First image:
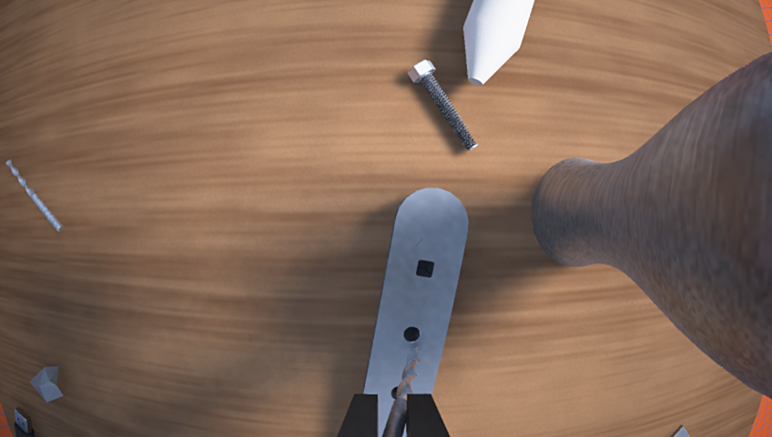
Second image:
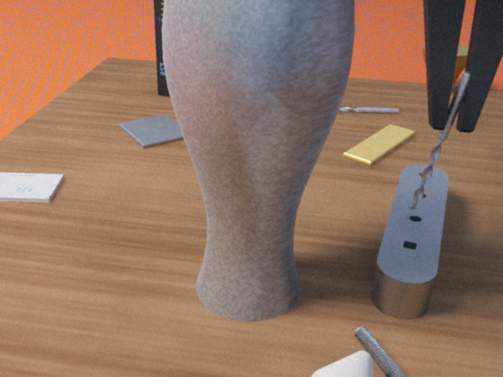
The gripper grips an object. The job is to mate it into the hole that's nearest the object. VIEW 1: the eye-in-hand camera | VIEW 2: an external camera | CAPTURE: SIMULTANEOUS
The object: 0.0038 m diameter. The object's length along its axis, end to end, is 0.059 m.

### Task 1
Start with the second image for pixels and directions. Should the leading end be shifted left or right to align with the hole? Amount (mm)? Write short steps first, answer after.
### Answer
Leading end at (412, 208), hole at (415, 218)
Gap along the axis ≈ 2.2 mm
Pushed straight in, it lands at (411, 212)
Its miss has a component of 4.8 px left
Scale that way ≈ 2.53 px/mm
Offset = 4.8 / 2.53 = 1.9 mm
Answer: Right, 1.9 mm

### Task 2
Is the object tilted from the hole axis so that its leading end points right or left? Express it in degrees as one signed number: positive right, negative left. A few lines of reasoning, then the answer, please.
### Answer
Leading end at (412, 208)
50 mm back along its center line: (458, 96)
If it were straight, that would be at (435, 93)
The difference has a component of 23.7 px right
At about 2.82 px/mm, that's 23.7 / 2.82 = 8.4 mm
Its tail end leans asin(8.4 / 50) = 10° that way, so its leading end points left
Answer: -10

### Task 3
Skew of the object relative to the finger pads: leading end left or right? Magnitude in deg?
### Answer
Left, 10°

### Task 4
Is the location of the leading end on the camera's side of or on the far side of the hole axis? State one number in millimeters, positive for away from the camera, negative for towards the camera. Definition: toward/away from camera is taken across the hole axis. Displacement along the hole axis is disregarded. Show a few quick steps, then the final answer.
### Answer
The second image: leading end at (412, 208), hole at (415, 218)
The first image: leading end at (416, 349), hole at (411, 334)
Let g be the gap along the axis, d the offset away from the second image's camera, and s the offset to the right in the second image
s ≈ -1.9 mm
In the second image it looks 3.8 mm out along the axis: 0.86 g + 0.51 d = 3.8
In the first image it looks 4.8 mm out along the axis: 0.34 g + 0.88 d - 0.34 s = 4.8
Solving: g = 2.1 mm, d = 3.9 mm
Answer: 3.9
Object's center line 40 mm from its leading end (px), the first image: (396, 422)
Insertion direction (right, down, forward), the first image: [0.00, -0.03, 1.00]
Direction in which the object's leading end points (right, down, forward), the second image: [-0.20, 0.85, 0.49]
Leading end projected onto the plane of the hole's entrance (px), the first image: (415, 347)
